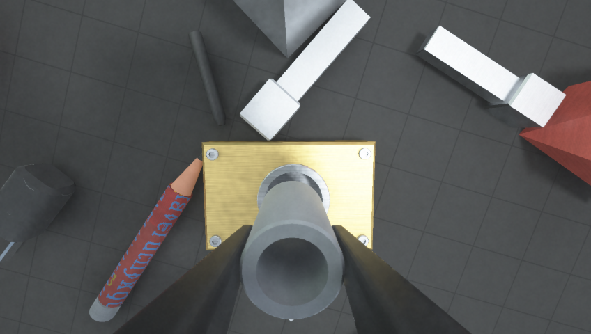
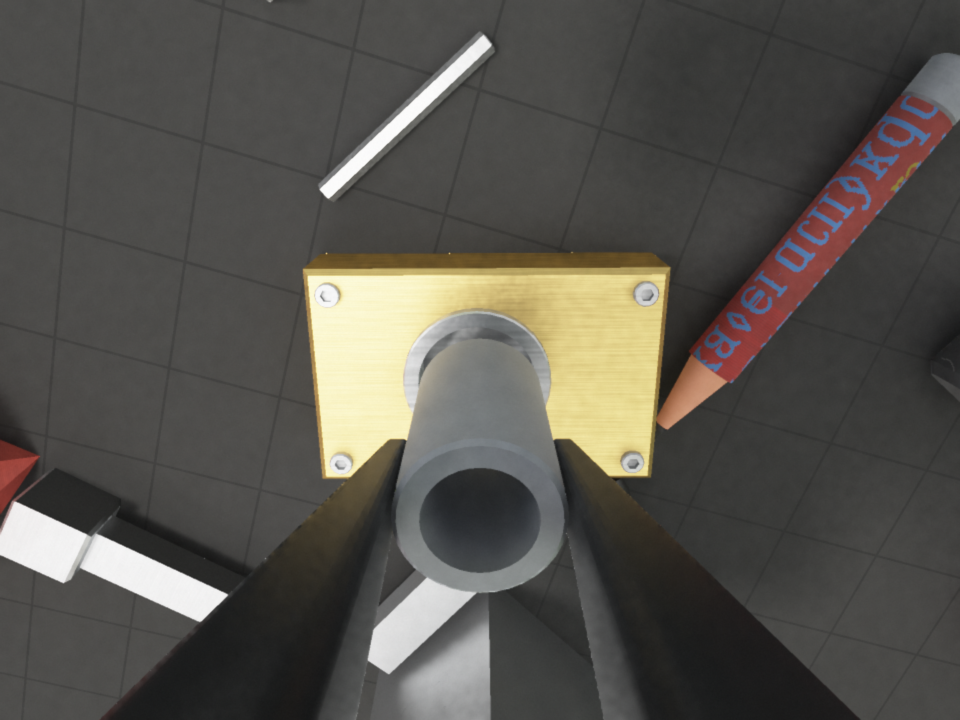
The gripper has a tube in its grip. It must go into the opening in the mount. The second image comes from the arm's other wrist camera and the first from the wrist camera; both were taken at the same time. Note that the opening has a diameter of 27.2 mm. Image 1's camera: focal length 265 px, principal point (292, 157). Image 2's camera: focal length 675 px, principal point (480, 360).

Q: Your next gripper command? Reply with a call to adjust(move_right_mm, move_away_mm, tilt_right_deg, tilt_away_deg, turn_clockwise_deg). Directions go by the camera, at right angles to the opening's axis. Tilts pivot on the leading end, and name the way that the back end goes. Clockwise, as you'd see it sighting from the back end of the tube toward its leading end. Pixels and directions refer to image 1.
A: adjust(0.7, -1.4, 0, -1, 0)
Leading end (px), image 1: (292, 211)
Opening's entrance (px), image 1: (293, 200)
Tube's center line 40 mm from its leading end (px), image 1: (292, 257)
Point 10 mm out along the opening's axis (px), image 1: (293, 206)
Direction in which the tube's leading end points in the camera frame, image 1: [0.00, -0.11, 0.99]
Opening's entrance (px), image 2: (477, 383)
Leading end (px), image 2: (479, 397)
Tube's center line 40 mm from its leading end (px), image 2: (480, 494)
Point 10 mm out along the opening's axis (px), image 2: (476, 400)
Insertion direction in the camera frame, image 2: [0.00, -0.34, 0.94]
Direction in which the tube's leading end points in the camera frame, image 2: [0.00, -0.33, 0.94]
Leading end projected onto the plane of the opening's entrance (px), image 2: (479, 377)
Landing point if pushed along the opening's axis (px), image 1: (292, 203)
